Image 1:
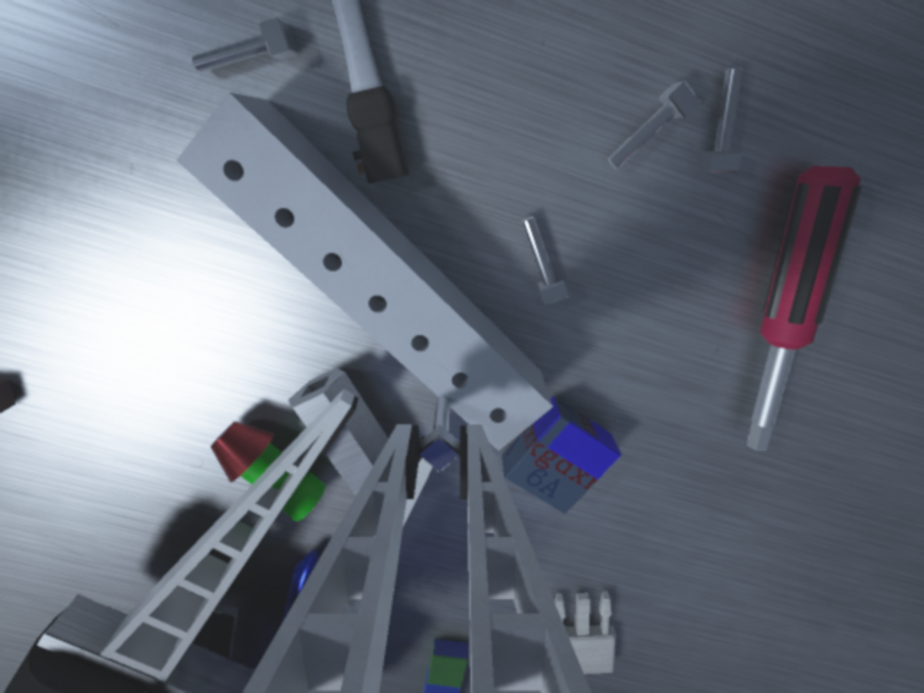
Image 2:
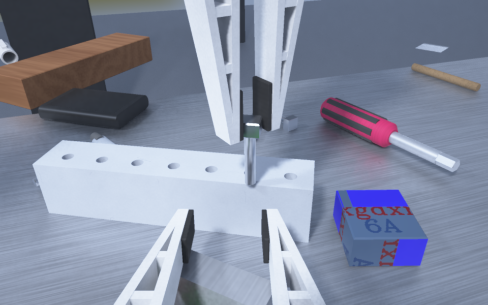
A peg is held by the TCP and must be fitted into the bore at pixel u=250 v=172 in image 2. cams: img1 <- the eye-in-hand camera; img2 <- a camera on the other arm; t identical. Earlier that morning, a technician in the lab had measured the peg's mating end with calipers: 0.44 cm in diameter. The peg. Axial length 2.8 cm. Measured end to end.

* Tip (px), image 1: (442, 403)
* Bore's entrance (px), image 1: (460, 380)
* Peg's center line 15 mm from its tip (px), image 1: (440, 428)
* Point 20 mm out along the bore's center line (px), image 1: (460, 411)
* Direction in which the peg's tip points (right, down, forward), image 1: [0.00, -0.37, 0.93]
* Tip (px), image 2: (250, 182)
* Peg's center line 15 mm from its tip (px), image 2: (250, 150)
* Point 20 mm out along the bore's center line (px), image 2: (250, 131)
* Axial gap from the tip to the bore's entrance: 1.3 mm
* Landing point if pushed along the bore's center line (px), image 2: (250, 185)
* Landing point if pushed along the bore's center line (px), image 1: (442, 401)

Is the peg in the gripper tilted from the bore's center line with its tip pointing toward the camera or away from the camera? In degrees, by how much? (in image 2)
0°

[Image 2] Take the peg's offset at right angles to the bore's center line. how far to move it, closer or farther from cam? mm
farther, 9.2 mm

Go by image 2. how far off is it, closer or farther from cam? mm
closer, 9.2 mm

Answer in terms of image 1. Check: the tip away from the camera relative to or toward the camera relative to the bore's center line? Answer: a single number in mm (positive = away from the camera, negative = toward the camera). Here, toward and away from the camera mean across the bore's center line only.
7.7

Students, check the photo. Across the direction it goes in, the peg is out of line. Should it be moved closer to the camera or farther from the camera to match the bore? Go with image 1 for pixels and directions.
Closer
